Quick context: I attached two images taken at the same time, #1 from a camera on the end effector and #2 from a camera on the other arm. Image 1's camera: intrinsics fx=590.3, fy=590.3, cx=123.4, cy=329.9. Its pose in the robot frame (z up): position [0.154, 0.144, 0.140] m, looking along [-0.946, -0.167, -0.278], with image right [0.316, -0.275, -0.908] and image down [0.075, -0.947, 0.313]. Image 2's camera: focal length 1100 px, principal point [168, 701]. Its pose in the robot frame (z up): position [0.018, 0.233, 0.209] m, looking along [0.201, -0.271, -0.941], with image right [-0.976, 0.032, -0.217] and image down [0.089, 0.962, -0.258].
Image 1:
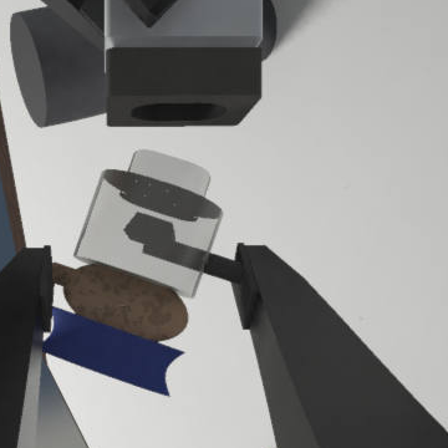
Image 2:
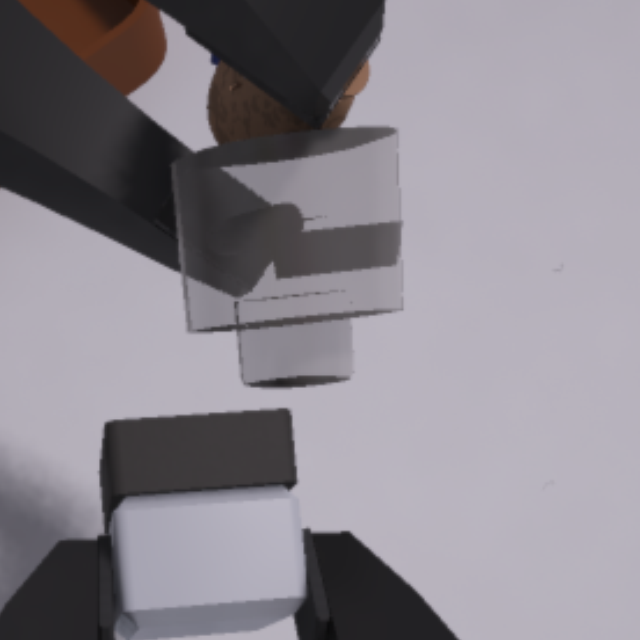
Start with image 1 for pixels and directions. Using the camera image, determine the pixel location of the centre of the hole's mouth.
[178, 112]
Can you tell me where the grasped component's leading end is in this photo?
[173, 164]
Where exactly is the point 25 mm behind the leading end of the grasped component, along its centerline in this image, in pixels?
[137, 267]
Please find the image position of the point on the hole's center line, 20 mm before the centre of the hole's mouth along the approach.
[178, 212]
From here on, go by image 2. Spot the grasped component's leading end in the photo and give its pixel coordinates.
[296, 381]
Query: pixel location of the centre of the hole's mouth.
[186, 444]
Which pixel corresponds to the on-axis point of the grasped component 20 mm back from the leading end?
[285, 215]
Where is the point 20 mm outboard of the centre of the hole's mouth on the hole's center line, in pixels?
[172, 290]
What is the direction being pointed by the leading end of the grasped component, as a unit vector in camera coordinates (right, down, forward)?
[0.11, 0.93, 0.34]
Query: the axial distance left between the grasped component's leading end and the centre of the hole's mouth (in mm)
7.3
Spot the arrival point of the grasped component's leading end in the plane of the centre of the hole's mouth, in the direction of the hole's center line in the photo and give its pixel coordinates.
[301, 437]
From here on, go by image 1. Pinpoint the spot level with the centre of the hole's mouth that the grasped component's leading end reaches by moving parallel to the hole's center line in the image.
[172, 131]
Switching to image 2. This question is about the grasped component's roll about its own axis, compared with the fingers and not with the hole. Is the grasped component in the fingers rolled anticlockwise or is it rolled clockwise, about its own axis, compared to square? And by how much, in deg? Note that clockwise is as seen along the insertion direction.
10° anticlockwise
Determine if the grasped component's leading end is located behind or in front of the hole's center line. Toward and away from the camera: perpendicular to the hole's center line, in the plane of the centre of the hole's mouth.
Behind
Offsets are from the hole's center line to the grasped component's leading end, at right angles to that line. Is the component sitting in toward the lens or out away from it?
out
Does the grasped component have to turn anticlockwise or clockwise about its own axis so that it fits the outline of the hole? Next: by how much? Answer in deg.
11° clockwise
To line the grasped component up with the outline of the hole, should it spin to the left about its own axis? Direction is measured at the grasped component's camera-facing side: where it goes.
Yes
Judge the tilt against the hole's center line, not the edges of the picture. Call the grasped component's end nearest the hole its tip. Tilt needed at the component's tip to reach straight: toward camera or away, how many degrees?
Toward, 20°
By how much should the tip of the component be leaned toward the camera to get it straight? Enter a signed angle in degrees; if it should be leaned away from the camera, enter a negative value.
20°
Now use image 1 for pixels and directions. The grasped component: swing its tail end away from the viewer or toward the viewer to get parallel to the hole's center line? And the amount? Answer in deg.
6° away
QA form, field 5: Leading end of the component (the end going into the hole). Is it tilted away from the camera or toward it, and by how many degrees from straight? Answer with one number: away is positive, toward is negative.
6°
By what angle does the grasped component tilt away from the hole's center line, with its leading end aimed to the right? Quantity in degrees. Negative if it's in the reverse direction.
+20
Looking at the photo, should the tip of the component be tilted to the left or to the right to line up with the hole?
To the left.
